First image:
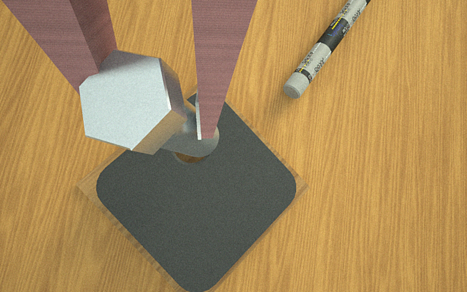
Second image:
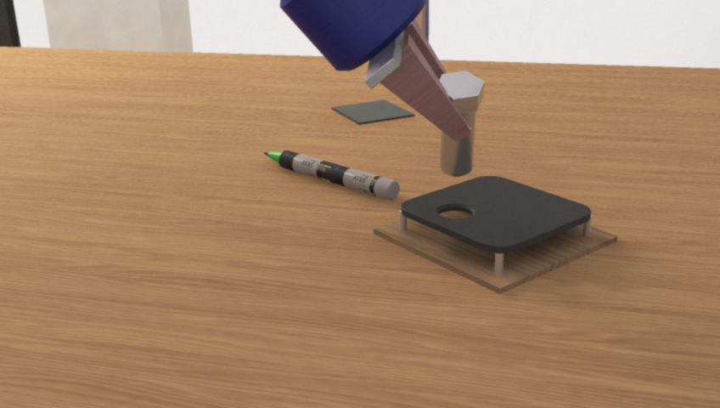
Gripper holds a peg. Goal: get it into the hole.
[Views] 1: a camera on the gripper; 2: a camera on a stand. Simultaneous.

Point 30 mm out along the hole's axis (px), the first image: (191, 136)
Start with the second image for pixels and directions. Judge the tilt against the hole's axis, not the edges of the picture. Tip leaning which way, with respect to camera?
Away from the camera.
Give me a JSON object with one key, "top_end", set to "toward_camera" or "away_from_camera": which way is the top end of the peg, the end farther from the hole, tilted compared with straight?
{"top_end": "toward_camera"}
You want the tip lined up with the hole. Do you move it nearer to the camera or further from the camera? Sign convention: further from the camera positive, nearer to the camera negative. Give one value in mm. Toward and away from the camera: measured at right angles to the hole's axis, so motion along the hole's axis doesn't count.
-4.9
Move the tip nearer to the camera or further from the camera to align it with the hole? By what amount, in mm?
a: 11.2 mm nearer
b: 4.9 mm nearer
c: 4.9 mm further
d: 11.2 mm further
b
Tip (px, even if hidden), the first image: (200, 137)
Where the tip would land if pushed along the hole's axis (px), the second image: (455, 208)
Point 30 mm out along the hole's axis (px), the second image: (456, 168)
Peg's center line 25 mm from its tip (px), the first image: (181, 127)
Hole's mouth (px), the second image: (455, 210)
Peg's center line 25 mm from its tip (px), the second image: (457, 138)
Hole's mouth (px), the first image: (191, 144)
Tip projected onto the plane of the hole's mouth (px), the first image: (199, 145)
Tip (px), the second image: (456, 168)
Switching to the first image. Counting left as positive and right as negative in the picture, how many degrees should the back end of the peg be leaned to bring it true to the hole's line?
-21°
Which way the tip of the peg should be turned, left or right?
It should be turned to the left.
